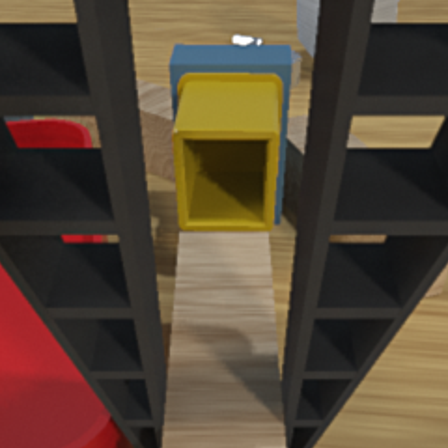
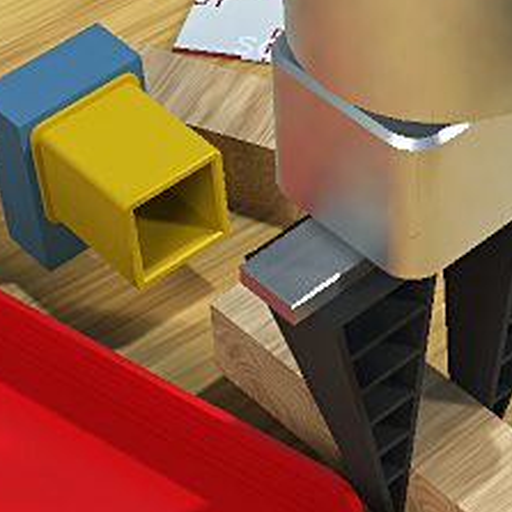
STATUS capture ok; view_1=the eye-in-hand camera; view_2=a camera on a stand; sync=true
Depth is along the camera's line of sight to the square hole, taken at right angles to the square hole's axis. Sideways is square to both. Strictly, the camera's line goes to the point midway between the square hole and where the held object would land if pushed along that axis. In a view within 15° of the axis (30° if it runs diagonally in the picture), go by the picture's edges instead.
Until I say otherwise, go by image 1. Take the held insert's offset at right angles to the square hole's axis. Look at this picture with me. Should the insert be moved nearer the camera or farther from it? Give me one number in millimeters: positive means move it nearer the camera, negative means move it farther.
+13 mm

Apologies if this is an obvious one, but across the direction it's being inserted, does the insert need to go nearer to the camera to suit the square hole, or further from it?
nearer

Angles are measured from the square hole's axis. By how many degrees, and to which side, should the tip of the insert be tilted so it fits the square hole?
3° to the right

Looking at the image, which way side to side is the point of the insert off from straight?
Left

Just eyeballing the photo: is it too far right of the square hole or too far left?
It's too far right.

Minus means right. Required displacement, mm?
2 mm

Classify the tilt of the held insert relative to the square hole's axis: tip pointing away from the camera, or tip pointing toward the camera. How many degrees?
Toward, 2 deg

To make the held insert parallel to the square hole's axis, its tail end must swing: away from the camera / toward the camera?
Toward

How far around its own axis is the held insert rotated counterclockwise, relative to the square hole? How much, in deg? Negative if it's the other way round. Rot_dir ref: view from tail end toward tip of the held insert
-1

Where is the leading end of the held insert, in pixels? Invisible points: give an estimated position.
(223, 269)

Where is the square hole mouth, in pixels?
(225, 184)

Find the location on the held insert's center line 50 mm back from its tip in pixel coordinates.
(223, 388)

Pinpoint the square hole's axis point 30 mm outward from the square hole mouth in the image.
(221, 235)

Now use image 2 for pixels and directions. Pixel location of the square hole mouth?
(179, 221)

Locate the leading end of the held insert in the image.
(247, 308)

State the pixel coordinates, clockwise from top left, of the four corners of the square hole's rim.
(134, 210), (213, 162), (221, 232), (146, 279)

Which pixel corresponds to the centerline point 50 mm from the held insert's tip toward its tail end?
(381, 416)

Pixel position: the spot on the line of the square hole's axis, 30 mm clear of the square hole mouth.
(250, 281)

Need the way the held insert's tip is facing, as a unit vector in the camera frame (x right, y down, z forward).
[-0.62, -0.55, 0.56]

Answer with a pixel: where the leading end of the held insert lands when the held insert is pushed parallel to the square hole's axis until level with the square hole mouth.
(185, 255)

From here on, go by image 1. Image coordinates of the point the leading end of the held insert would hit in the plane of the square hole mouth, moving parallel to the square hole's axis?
(227, 224)

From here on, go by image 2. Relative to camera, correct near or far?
Near
